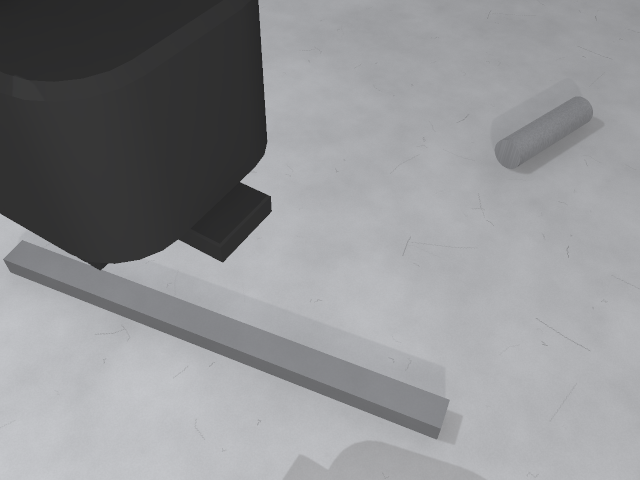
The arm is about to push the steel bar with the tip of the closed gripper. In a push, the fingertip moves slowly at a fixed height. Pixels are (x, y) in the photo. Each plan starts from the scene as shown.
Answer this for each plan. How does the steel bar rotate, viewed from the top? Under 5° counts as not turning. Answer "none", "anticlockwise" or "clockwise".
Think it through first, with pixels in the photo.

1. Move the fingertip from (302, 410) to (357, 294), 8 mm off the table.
Center of mass: (208, 329)
Looking along the push, its line passes 70 mm right of the center of mass.
Pushing on the right turns it counterclockwise.
Answer: anticlockwise

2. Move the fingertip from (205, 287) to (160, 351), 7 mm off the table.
Center of mass: (208, 329)
Looking along the push, its line passes 17 mm right of the center of mass.
Pushing on the right turns it counterclockwise.
Answer: anticlockwise
